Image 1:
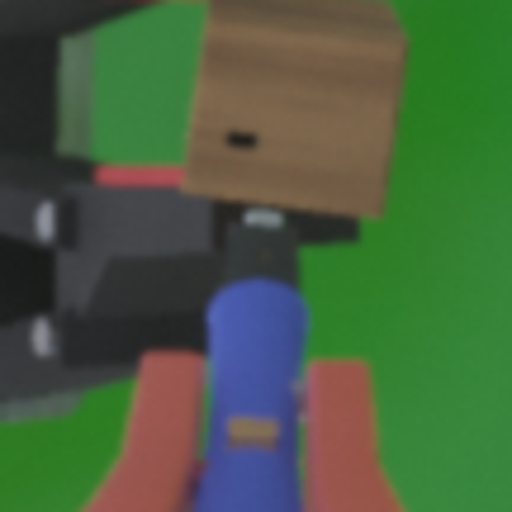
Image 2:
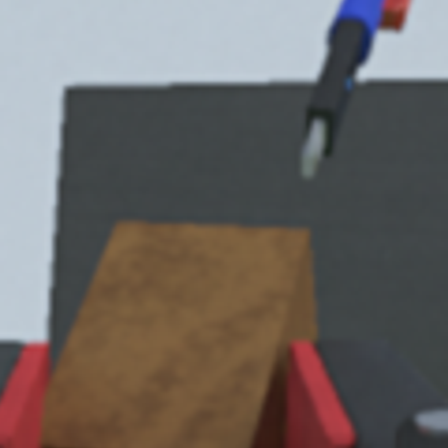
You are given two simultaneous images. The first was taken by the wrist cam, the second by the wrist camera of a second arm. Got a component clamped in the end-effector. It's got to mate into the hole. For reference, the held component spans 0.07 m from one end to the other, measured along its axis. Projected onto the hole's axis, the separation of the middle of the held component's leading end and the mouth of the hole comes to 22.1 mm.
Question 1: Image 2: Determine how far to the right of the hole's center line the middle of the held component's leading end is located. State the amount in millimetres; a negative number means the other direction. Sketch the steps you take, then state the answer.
Tip at (307, 166), hole at (249, 269)
Gap along the axis ≈ 22.1 mm
Pushed straight in, it lands at (272, 289)
Its miss has a component of 27.7 px to the right
Scale that way ≈ 9.37 px/mm
Offset = 27.7 / 9.37 = 3.0 mm
So: 3.0
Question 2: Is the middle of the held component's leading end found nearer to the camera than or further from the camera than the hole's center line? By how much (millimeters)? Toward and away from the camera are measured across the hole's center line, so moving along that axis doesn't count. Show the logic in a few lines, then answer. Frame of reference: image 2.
Image 2: tip at (307, 166), hole at (249, 269)
Image 1: tip at (264, 218), hole at (242, 140)
Let g be the gap along the axis, d the offset away from image 2's camera, and s the offset to the right in image 2
s ≈ 3.0 mm
In image 2 it looks 13.5 mm out along the axis: 0.67 g - 0.74 d + 0.01 s = 13.5
In image 1 it looks 2.4 mm across the axis (right is positive): 0.99 d + 0.16 s = 2.4
Solving: g = 22.2 mm, d = 1.9 mm
So: further, 1.9 mm
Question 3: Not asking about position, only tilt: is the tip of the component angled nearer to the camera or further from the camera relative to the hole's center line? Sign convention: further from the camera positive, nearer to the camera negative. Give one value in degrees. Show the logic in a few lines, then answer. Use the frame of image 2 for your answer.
Tip at (307, 166)
30 mm back along its center line: (354, 26)
If it were straight, that would be at (346, 31)
The difference has a component of 6.9 px nearer to the camera
At about 6.86 px/mm, that's 6.9 / 6.86 = 1.0 mm
Its tail end leans asin(1.0 / 30) = 2° that way, so its tip points further from the camera
So: 2
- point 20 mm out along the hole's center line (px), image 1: (241, 187)
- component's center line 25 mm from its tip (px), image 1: (259, 311)
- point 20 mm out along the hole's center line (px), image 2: (284, 157)
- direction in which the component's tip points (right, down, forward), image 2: [-0.27, 0.75, -0.60]
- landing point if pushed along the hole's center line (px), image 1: (262, 163)
